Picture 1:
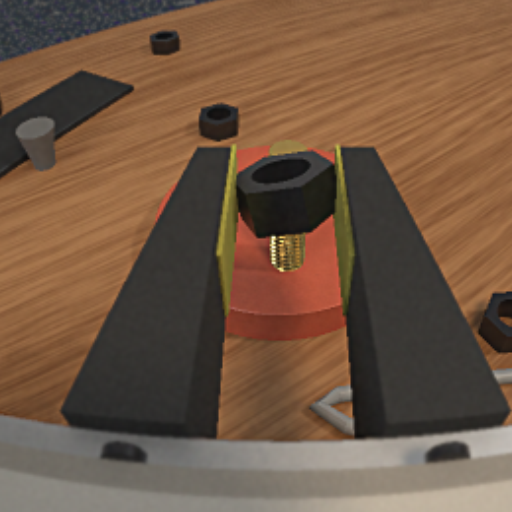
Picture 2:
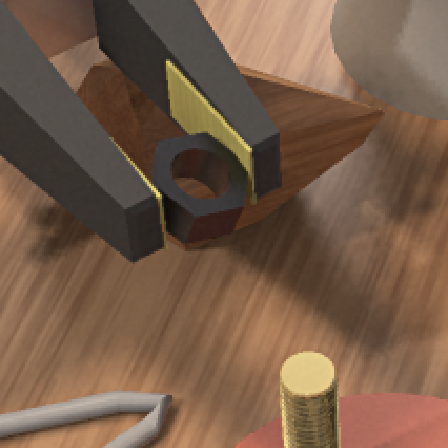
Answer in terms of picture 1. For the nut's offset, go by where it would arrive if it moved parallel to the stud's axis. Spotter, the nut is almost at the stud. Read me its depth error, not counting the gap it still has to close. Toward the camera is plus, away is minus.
+42.6 mm
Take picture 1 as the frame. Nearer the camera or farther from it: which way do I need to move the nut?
Farther from it.
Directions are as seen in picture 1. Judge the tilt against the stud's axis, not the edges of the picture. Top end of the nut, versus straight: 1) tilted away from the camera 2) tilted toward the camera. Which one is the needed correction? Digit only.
2
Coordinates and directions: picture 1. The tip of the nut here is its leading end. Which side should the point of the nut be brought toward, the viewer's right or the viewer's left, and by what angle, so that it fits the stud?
The viewer's left, 12°
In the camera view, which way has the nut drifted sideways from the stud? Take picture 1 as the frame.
To the right
